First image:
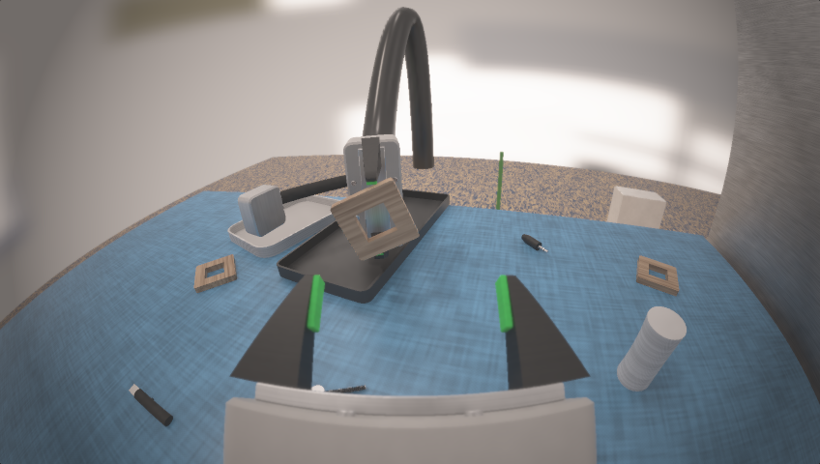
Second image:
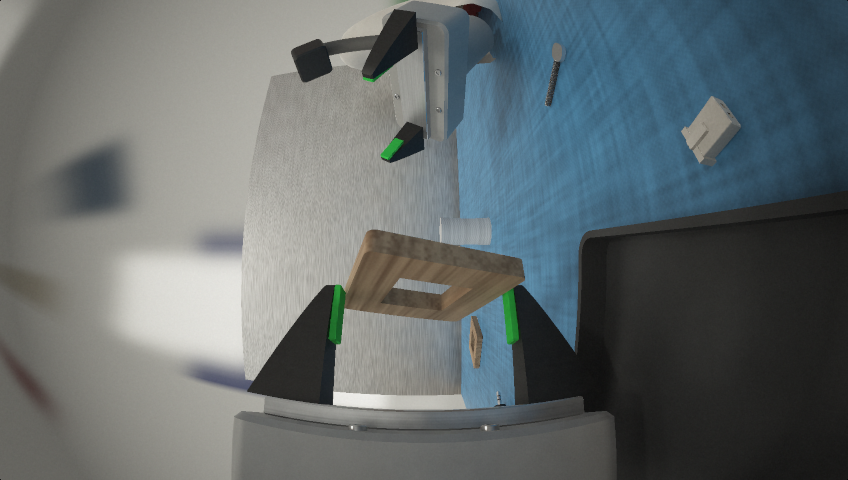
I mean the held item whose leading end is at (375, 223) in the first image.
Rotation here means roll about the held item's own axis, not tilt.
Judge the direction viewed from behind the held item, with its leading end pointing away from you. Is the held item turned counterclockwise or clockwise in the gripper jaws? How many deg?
clockwise, 21 degrees

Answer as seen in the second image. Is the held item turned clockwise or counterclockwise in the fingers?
clockwise

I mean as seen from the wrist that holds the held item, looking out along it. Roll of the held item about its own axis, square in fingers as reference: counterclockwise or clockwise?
clockwise
